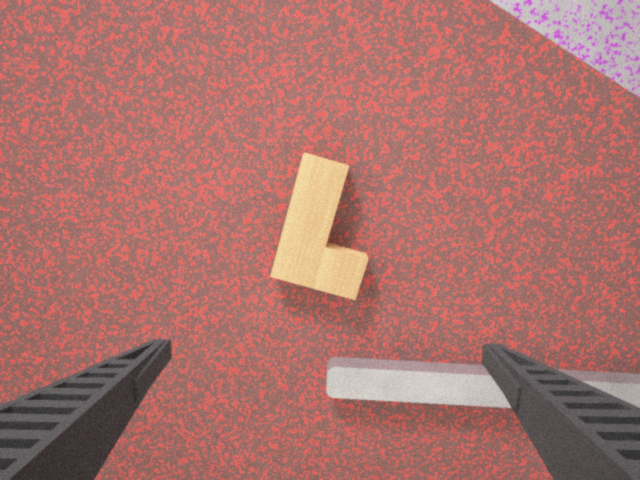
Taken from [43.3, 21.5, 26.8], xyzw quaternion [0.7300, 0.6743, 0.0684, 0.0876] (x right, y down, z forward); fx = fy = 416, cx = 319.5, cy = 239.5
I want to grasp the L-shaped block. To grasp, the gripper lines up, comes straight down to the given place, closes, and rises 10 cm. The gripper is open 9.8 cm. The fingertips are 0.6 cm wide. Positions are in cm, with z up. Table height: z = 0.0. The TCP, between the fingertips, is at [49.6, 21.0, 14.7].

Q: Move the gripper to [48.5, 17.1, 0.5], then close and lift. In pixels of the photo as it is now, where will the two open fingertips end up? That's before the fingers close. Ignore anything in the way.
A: [191, 233] and [342, 235]

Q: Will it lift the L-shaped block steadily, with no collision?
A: Yes.
